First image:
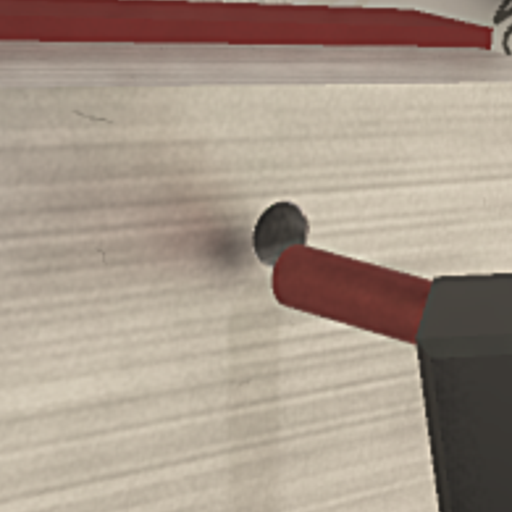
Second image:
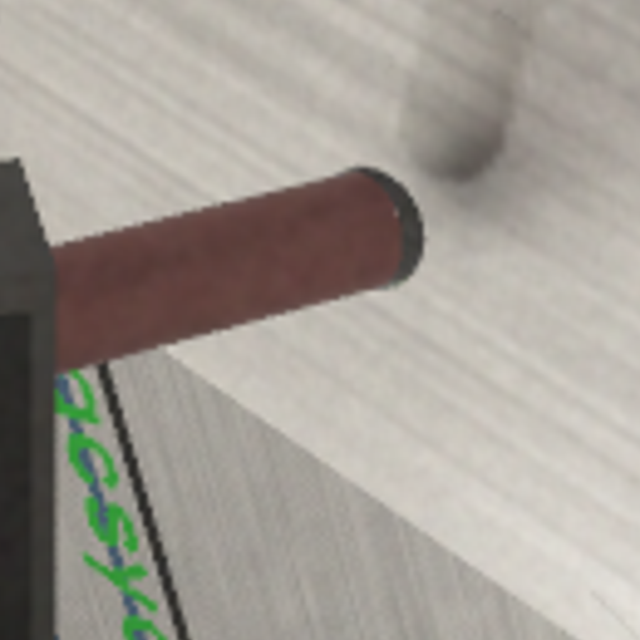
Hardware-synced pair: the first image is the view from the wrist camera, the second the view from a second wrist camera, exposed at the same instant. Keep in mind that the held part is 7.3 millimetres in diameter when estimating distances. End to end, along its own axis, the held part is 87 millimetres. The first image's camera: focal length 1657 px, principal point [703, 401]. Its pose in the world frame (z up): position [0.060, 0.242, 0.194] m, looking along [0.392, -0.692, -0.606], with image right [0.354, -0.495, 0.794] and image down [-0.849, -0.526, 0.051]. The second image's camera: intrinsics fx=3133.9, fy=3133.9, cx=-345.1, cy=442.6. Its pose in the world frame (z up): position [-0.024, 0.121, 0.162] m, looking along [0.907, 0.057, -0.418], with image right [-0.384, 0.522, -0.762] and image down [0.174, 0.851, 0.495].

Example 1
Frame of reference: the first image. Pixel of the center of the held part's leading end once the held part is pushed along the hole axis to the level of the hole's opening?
[261, 263]

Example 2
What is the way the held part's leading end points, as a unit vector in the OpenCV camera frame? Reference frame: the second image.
[0.85, -0.22, 0.48]

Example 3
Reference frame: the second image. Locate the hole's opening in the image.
[371, 227]

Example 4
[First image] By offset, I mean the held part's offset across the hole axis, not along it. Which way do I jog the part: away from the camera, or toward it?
away

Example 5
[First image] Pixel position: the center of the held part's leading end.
[289, 274]

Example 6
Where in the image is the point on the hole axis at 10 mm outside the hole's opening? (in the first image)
[339, 256]

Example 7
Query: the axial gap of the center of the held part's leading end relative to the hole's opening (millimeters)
5.0 mm

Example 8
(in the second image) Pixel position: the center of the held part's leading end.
[367, 229]

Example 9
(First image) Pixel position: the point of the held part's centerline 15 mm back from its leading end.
[395, 304]

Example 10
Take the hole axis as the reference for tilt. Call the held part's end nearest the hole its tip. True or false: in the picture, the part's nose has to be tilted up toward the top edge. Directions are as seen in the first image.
True

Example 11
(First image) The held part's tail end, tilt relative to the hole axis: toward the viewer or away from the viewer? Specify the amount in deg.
away, 8.8°

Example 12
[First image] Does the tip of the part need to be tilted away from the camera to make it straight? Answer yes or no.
yes

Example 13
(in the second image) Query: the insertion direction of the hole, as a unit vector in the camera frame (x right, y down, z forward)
[0.75, -0.31, 0.58]

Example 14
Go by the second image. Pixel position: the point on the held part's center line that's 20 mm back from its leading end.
[110, 295]

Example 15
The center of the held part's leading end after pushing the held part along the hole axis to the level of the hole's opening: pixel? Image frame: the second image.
[417, 207]

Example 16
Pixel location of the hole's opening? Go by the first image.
[281, 235]

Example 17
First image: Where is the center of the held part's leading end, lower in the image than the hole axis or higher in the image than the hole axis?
lower

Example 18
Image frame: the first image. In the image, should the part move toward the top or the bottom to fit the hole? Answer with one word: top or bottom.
top

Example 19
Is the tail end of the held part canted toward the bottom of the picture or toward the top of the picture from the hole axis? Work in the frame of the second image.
up

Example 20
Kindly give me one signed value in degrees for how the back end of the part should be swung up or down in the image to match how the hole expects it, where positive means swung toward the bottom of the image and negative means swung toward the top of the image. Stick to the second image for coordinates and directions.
+7.0°
